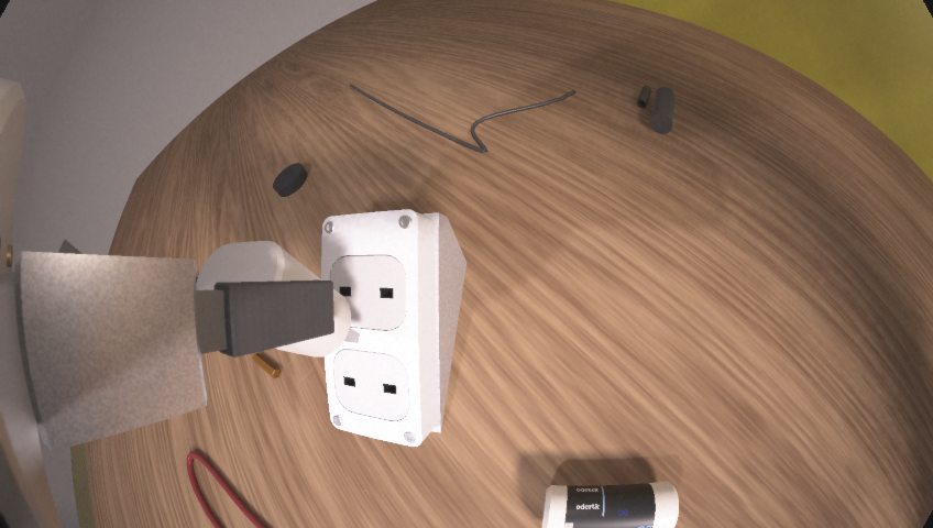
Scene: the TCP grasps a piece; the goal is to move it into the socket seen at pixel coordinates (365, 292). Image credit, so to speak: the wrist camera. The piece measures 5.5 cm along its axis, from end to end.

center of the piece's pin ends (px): [330, 335]
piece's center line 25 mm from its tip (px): [292, 314]
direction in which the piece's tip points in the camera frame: [0.20, 0.46, 0.87]
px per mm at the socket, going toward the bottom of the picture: 2.3
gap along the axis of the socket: 17.5 mm
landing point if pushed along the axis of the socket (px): [354, 328]
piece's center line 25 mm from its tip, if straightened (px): [288, 346]
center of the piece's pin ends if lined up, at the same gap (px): [341, 294]
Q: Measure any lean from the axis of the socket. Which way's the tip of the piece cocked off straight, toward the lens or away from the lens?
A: Away
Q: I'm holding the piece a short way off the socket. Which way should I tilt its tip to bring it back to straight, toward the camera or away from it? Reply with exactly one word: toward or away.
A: toward
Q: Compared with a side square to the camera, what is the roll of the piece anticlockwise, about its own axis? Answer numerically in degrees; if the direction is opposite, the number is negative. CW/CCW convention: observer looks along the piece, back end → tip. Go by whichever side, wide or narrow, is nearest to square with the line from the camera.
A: 15.9
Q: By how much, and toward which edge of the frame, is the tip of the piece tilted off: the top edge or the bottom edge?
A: 24.7° toward the bottom edge
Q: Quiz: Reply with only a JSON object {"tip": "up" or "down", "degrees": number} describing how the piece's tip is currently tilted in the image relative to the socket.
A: {"tip": "down", "degrees": 24.7}
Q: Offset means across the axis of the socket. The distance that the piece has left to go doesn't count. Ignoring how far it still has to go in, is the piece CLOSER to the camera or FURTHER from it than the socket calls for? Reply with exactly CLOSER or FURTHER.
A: FURTHER
